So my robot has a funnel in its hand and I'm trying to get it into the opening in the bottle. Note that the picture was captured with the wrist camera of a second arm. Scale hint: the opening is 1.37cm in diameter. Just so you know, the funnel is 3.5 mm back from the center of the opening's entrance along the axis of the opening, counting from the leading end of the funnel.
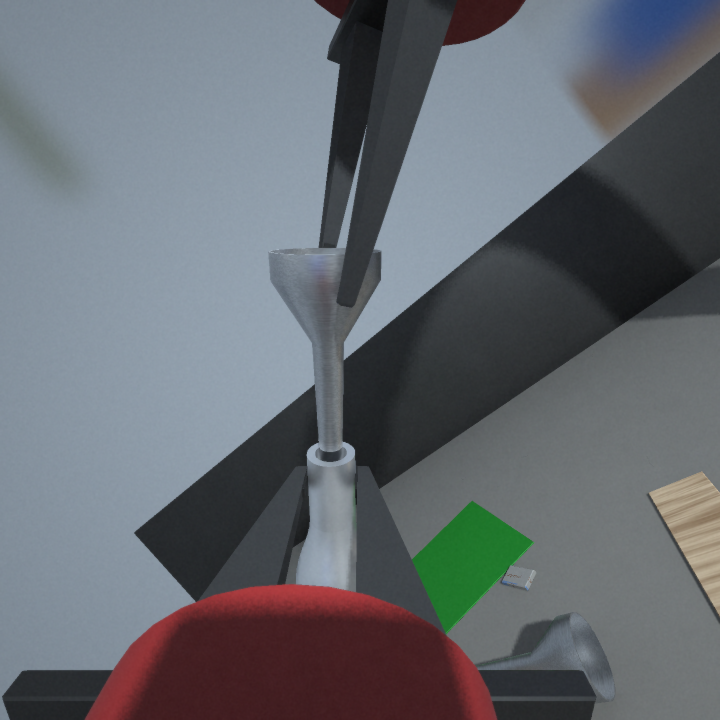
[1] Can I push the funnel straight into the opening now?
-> Yes. It's lined up and straight, so slide it straight in.
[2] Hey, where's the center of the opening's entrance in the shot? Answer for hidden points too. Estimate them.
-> [331, 452]
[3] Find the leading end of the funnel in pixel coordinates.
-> [330, 445]
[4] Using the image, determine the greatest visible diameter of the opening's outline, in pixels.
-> 32
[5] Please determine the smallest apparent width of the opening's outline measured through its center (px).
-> 17
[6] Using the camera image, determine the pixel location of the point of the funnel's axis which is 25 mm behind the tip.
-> [329, 391]
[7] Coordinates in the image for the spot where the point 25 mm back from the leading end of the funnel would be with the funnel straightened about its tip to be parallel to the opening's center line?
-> [329, 391]
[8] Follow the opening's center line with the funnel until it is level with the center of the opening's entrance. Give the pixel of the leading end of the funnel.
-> [331, 452]
